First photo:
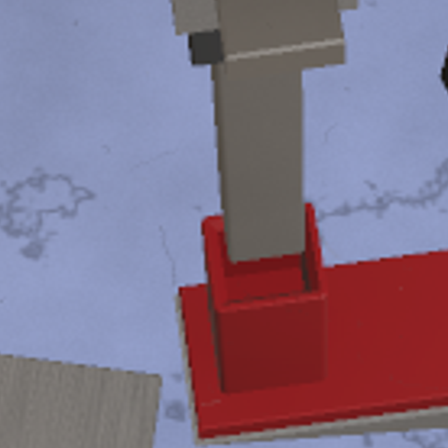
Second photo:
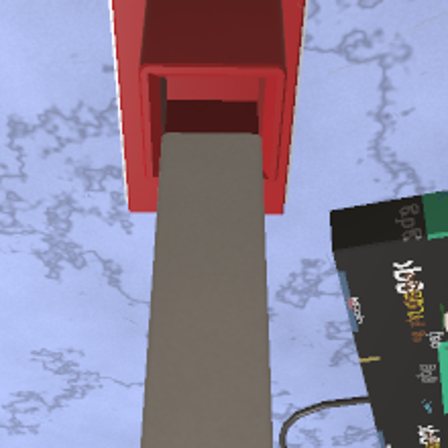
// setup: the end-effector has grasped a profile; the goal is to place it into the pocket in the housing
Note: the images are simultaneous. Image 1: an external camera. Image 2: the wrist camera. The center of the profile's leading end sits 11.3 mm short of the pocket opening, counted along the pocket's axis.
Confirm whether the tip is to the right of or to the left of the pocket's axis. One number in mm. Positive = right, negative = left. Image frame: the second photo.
0.0
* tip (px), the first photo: (262, 225)
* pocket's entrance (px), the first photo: (263, 255)
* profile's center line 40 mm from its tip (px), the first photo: (257, 106)
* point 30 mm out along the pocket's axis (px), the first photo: (260, 172)
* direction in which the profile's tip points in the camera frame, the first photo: [0.12, 0.39, 0.91]
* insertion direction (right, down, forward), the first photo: [0.12, 0.39, 0.91]
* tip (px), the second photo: (211, 174)
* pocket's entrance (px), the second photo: (211, 128)
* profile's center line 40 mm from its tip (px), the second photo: (207, 375)
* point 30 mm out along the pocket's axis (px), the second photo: (209, 258)
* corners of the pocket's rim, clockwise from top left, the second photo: (158, 82), (266, 84), (260, 171), (162, 169)
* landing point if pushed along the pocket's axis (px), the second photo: (211, 128)
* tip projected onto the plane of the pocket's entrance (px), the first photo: (263, 255)
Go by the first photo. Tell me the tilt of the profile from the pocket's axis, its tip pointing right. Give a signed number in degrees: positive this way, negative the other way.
0
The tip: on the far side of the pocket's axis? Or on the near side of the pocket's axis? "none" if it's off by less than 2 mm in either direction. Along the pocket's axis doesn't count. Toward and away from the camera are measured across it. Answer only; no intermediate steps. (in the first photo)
none
